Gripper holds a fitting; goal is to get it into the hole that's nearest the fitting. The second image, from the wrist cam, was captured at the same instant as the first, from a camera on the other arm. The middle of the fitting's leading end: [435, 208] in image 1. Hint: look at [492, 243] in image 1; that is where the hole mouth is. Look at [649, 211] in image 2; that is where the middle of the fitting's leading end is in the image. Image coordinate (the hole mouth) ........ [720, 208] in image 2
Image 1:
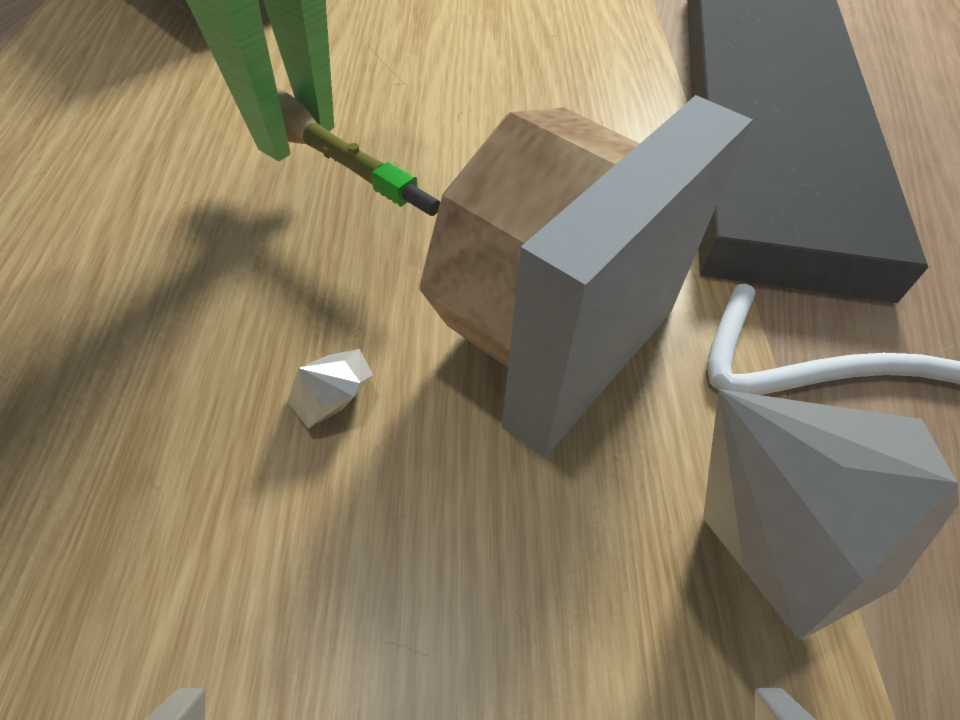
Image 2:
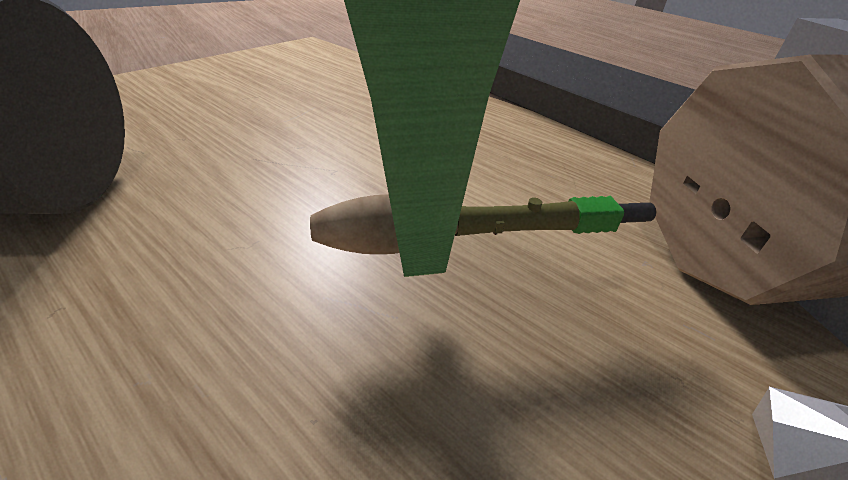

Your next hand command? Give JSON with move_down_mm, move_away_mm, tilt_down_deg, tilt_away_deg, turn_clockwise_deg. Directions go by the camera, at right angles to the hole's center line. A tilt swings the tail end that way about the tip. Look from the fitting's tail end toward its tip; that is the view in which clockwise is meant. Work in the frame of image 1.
{"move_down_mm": 0.1, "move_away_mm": 0.3, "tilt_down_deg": 0, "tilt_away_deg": 0, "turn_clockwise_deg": 0}
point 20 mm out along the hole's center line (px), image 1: [438, 210]
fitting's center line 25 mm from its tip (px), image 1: [372, 170]
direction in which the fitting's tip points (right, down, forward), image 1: [0.77, 0.53, -0.36]
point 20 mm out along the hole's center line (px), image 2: [652, 212]
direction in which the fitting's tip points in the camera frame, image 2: [0.99, -0.05, 0.14]
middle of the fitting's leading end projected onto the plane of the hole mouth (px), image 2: [721, 208]
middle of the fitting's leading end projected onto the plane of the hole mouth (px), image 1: [492, 242]
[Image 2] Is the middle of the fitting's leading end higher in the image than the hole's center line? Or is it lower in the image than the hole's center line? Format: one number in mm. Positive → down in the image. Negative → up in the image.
-0.1
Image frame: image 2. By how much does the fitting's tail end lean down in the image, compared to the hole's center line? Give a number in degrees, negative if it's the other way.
0
